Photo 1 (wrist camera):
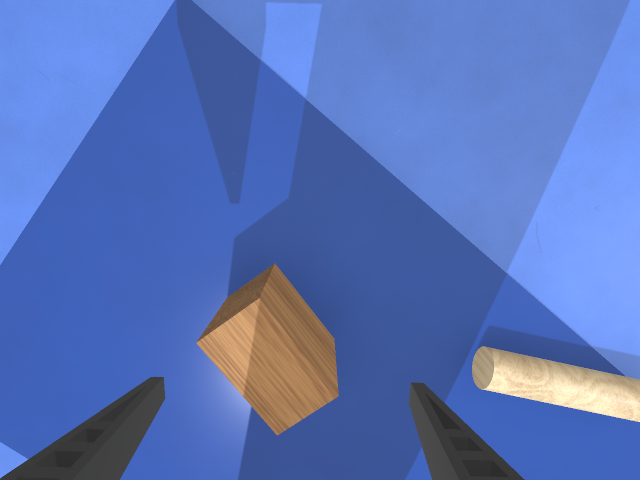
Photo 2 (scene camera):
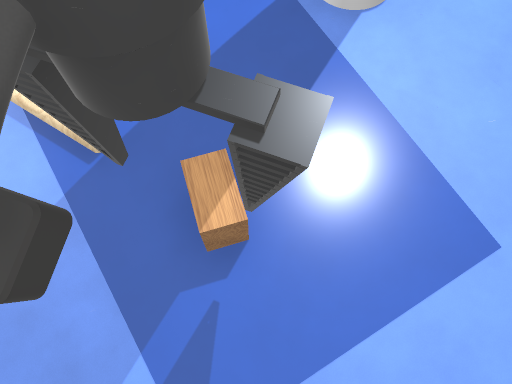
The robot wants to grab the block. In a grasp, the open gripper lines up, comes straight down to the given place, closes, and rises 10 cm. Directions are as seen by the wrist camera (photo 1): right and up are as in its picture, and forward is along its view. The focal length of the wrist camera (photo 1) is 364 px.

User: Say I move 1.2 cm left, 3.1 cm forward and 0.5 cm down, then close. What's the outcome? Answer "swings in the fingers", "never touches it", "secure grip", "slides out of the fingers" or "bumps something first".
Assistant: never touches it

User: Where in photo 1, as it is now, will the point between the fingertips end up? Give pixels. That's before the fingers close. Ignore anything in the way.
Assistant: (267, 372)

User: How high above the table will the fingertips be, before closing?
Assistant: 5.7 cm
